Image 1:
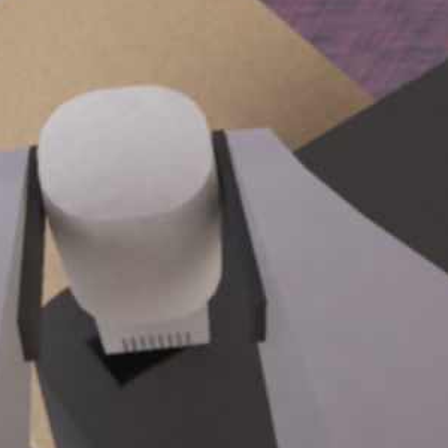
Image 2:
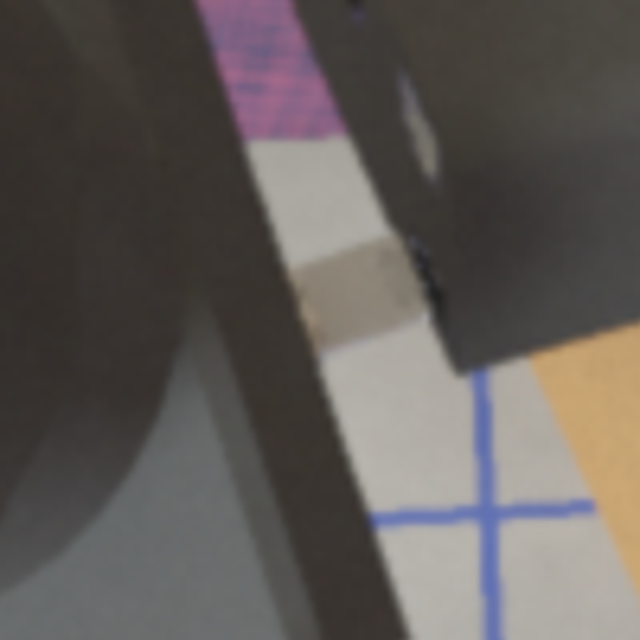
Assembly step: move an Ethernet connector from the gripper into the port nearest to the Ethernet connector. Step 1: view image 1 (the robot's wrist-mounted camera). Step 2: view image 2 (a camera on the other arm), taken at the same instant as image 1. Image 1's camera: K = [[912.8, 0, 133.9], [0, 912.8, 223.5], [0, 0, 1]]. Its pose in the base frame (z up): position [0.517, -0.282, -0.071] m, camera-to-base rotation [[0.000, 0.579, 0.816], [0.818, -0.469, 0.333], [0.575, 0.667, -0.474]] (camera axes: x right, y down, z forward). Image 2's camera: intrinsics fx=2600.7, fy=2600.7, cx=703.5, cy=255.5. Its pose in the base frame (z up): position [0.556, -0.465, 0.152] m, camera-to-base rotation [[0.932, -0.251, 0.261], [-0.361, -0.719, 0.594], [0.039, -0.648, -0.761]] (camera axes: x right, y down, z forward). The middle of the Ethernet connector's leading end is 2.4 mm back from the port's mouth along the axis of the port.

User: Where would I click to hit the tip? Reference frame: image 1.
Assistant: (155, 321)
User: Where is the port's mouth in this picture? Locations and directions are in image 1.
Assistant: (146, 337)
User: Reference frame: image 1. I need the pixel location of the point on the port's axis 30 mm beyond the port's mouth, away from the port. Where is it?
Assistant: (143, 179)
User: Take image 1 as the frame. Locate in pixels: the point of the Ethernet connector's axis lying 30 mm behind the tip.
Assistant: (129, 181)
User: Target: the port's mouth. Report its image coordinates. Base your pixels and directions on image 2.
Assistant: (429, 279)
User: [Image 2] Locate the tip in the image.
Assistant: (409, 277)
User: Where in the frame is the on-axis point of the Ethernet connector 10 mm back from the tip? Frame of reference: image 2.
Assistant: (339, 302)
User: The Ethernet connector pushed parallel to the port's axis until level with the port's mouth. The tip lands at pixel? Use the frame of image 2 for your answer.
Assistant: (426, 272)
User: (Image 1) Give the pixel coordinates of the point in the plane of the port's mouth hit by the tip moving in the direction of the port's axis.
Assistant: (155, 331)
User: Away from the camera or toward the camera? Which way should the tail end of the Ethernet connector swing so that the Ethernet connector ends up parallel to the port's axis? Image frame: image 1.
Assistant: Away
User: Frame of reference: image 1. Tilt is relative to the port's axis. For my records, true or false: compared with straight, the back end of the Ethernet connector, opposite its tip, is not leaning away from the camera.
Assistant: True
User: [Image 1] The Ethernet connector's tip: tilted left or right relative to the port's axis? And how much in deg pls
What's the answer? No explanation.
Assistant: Right, 4°
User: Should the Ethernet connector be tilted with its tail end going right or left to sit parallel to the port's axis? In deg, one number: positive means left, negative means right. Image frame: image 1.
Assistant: -4
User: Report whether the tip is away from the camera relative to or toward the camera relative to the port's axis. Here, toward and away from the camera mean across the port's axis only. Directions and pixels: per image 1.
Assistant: Away
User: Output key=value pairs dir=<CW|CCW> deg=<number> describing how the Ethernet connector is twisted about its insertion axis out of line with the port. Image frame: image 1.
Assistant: dir=CW deg=31
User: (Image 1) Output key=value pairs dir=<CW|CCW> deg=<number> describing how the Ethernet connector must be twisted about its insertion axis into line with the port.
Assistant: dir=CCW deg=31
